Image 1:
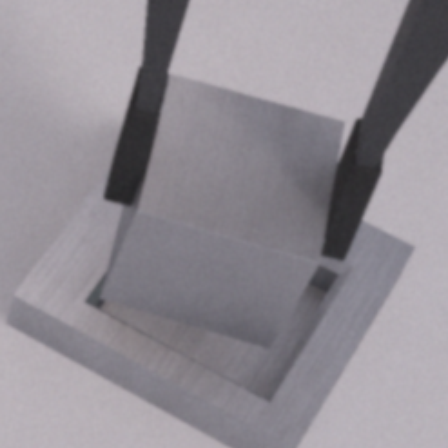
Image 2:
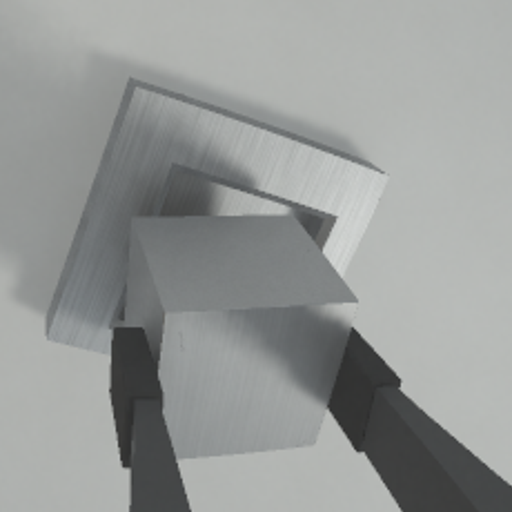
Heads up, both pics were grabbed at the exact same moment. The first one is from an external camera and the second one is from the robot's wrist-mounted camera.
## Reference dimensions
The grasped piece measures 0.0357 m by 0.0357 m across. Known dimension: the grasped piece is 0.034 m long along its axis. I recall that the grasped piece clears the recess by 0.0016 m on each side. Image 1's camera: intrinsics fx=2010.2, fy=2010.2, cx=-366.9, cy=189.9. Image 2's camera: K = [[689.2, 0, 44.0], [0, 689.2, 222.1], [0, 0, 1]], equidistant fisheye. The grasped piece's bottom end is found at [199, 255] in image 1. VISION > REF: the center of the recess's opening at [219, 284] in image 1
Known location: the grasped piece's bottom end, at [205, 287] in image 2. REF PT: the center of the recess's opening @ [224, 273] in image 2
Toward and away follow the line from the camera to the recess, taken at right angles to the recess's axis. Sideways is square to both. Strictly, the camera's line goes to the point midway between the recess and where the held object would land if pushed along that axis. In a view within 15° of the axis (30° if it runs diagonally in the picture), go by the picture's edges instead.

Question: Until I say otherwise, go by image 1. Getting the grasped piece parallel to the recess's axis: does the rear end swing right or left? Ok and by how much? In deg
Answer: Left, 3.0°
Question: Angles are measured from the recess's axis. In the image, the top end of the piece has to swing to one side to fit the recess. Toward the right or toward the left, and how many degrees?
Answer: Toward the left, 3.0°
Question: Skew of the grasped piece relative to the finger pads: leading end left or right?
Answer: Left
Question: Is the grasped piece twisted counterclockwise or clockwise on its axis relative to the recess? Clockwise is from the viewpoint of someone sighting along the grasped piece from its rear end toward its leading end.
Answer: Counterclockwise
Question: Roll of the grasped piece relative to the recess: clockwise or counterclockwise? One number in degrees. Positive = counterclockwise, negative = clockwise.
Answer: 17.0
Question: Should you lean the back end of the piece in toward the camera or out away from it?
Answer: away
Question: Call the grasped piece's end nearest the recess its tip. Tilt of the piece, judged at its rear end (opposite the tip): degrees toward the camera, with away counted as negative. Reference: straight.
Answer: 4.5°
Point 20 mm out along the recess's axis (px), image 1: [242, 227]
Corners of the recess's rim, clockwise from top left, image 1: [178, 186], [341, 268], [265, 391], [96, 300]
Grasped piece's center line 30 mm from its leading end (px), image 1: [237, 176]
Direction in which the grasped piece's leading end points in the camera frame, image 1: [-0.02, 0.55, 0.83]
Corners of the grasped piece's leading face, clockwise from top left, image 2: [131, 217], [292, 214], [266, 346], [121, 354]
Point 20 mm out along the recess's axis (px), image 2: [246, 316]
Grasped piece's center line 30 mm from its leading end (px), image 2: [243, 373]
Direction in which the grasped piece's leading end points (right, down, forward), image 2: [-0.05, -0.46, 0.89]
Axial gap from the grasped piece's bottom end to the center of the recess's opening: 7.4 mm
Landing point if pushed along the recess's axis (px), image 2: [198, 272]
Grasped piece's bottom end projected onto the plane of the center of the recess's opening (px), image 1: [191, 275]
